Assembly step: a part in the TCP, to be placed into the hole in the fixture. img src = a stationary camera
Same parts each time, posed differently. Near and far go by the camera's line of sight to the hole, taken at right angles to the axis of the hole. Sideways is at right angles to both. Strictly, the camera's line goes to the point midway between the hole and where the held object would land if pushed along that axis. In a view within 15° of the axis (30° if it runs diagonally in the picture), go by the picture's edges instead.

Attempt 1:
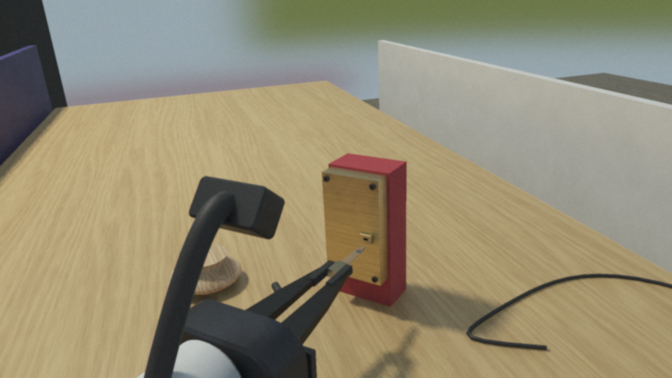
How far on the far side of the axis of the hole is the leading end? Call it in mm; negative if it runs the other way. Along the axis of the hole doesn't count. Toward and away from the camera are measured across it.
6
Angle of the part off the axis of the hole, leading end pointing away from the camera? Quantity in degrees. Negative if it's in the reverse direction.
3.4
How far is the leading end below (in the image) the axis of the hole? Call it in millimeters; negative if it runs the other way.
4
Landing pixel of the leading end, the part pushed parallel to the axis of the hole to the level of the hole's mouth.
[364, 246]
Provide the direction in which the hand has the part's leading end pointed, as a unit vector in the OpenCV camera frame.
[0.49, -0.31, 0.81]
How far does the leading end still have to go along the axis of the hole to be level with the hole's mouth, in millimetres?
3 mm

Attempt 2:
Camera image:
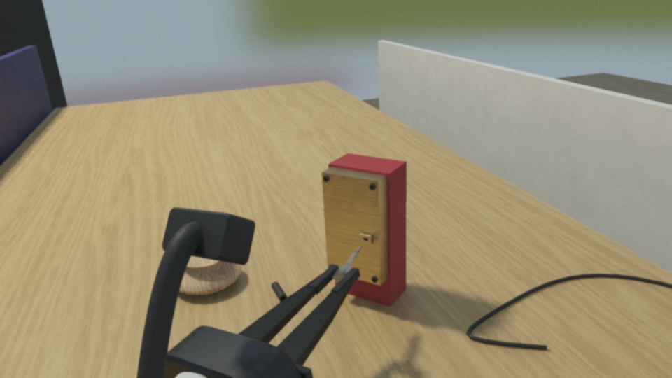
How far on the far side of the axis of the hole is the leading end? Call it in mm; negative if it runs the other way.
2
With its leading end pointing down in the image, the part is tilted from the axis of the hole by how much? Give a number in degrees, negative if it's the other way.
-9.0
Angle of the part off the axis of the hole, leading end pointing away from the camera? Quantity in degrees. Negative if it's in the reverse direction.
9.7
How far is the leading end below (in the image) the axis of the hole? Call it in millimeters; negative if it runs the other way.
2
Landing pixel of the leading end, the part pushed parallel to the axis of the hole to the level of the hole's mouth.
[365, 242]
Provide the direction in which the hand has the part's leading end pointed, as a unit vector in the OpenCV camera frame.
[0.32, -0.35, 0.88]
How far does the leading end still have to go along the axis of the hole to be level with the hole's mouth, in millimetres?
11 mm

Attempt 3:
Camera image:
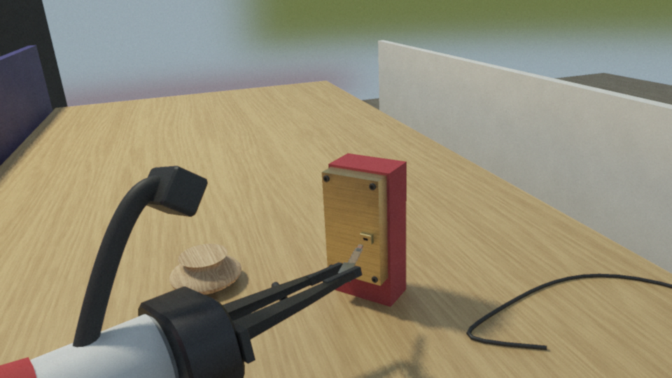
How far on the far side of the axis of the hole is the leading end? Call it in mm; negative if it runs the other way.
-1
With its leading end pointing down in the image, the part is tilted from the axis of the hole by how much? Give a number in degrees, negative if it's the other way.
-11.2
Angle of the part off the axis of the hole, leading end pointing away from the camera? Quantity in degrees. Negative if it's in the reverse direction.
11.0
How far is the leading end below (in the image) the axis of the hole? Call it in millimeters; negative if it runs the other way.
1
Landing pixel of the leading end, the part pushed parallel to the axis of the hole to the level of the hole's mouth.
[367, 239]
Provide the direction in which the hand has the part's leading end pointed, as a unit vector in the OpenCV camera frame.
[0.28, -0.37, 0.89]
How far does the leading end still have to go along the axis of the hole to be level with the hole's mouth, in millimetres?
12 mm

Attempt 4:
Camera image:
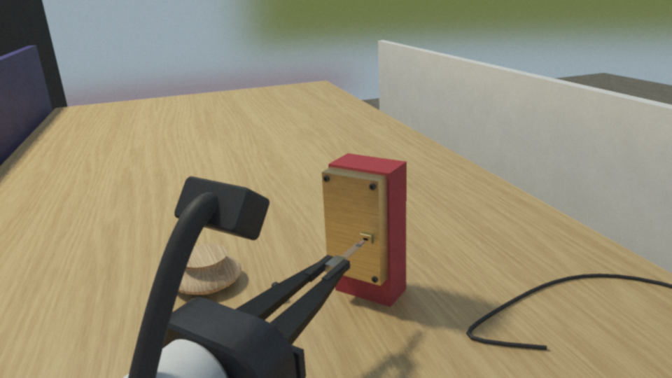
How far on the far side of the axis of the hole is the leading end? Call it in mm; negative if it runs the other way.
0
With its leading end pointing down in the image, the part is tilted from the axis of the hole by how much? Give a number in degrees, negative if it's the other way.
0.0
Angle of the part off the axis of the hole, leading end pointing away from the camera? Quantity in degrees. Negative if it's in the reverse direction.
0.0
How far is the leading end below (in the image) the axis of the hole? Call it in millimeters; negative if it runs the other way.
0
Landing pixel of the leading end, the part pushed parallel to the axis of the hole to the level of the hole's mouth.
[365, 239]
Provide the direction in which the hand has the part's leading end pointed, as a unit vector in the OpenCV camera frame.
[0.53, -0.34, 0.78]
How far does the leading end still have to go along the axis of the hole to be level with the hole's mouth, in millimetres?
5 mm

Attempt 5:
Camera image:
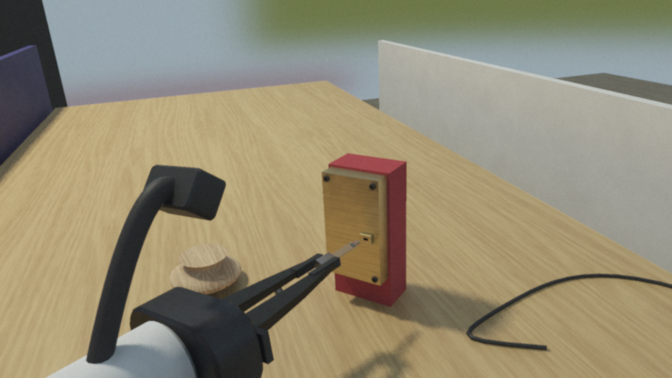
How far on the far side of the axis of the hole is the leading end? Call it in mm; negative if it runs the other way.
2
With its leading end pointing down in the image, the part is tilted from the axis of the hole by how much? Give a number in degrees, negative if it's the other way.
5.1
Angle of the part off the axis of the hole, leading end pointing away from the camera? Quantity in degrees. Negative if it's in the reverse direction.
-3.2
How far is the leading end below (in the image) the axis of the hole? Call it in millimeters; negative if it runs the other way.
-3
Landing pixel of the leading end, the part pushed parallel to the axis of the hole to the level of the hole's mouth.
[362, 238]
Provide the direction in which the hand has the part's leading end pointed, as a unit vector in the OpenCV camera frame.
[0.61, -0.30, 0.73]
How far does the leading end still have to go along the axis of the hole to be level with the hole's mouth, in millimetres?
8 mm

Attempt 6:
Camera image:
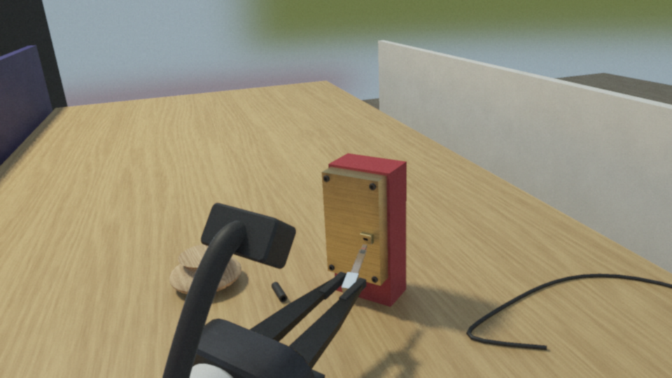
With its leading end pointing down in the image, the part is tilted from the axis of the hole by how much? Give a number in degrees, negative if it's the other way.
-20.3
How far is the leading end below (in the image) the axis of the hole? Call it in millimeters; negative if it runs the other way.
4
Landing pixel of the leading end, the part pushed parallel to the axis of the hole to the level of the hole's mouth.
[366, 243]
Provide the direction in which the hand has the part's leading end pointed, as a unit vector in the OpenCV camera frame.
[0.30, -0.60, 0.74]
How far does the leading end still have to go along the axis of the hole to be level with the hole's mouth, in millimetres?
3 mm

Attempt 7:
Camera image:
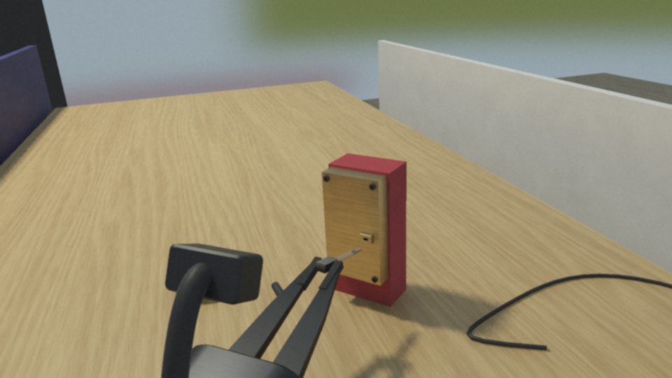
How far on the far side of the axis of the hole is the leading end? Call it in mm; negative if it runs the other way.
4
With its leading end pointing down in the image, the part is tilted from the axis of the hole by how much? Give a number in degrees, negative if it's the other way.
9.9
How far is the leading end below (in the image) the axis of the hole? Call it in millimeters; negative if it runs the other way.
3
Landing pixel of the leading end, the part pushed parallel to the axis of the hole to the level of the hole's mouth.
[365, 244]
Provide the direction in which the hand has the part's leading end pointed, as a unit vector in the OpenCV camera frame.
[0.61, -0.18, 0.77]
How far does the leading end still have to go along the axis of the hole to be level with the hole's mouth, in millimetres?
11 mm

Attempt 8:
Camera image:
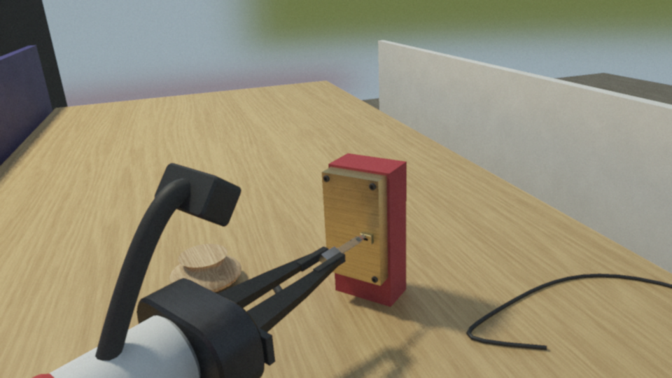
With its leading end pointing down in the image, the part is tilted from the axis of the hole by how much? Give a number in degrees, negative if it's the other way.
5.5
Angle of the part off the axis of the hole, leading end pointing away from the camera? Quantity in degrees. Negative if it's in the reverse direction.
-5.8
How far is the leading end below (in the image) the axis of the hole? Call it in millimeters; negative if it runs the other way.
-3
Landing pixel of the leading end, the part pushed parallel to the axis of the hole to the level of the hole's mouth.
[364, 235]
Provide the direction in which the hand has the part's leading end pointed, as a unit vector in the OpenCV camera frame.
[0.64, -0.32, 0.70]
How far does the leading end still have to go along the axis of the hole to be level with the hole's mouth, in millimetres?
0 mm
